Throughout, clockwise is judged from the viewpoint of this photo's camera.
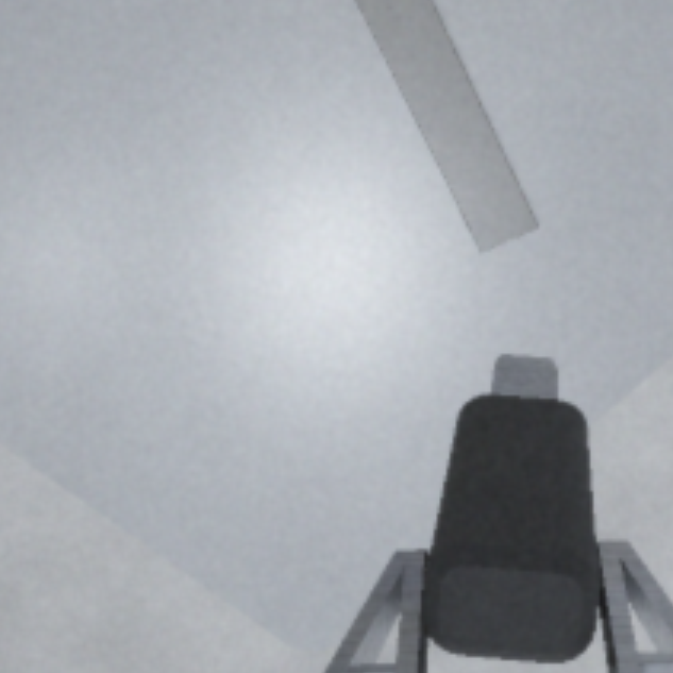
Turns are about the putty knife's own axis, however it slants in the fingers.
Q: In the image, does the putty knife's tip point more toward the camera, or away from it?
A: away
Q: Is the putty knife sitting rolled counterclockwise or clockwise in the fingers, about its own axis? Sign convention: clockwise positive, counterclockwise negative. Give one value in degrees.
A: 7.2
